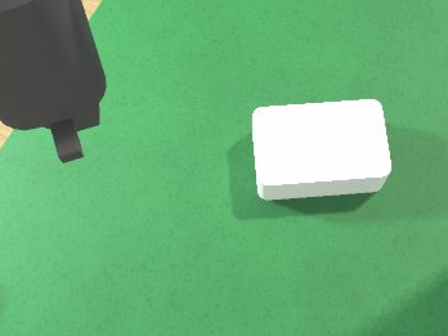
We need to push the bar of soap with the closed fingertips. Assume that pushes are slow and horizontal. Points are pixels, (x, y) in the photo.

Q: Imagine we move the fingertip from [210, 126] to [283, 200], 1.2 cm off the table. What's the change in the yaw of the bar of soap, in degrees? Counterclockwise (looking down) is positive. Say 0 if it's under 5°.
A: 28
